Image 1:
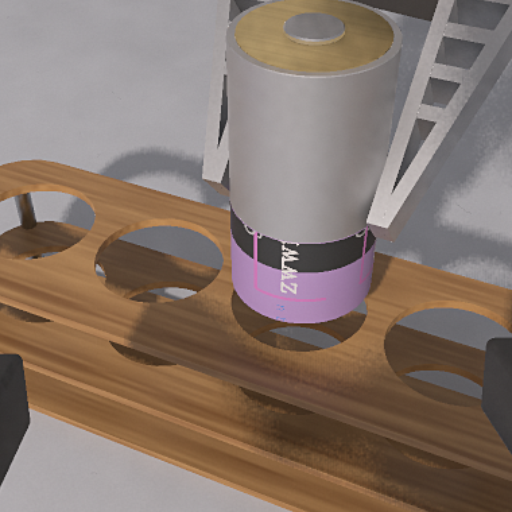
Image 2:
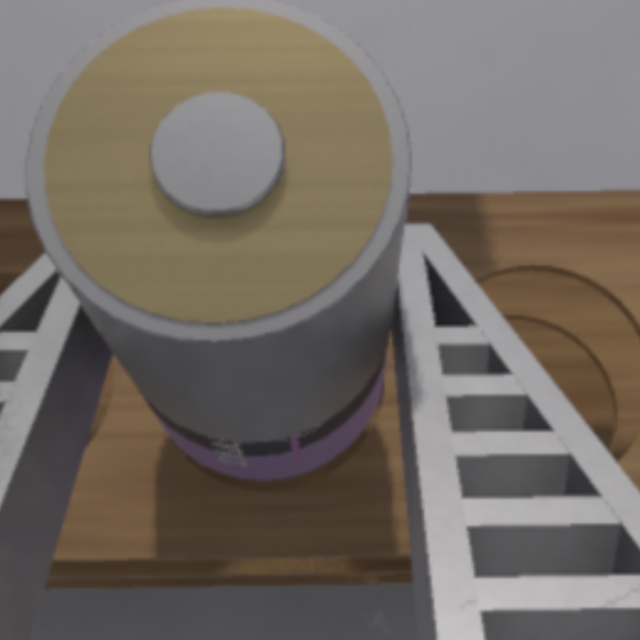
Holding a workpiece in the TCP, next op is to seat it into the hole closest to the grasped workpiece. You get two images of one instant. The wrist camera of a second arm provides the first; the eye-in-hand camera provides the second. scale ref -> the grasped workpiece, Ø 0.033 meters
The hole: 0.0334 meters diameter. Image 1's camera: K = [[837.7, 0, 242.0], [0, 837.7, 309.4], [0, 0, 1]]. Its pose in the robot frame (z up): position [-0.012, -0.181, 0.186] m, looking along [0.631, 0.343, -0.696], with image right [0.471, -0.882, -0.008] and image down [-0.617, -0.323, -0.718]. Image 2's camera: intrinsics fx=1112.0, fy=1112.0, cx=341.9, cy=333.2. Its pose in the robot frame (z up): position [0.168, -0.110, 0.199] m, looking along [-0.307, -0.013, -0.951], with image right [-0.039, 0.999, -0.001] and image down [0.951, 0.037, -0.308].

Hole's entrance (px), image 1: [299, 301]
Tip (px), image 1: [301, 275]
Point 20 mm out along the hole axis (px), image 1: [302, 237]
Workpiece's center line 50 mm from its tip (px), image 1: [311, 85]
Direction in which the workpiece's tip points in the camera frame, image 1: [0.01, 0.72, 0.70]
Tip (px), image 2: [265, 361]
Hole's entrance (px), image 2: [269, 376]
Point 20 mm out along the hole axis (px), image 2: [259, 333]
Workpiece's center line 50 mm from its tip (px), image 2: [230, 210]
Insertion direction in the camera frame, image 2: [0.00, 0.31, 0.95]
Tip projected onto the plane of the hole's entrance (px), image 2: [269, 377]
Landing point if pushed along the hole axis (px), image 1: [299, 301]
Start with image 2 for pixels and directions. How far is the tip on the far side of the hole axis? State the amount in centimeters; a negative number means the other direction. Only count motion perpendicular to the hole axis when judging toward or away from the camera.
-0.02
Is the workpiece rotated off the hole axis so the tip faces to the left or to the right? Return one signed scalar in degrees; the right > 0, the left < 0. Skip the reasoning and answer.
-0.1
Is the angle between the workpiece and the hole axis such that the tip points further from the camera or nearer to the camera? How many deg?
0.0°
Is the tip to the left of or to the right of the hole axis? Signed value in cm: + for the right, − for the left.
-0.01
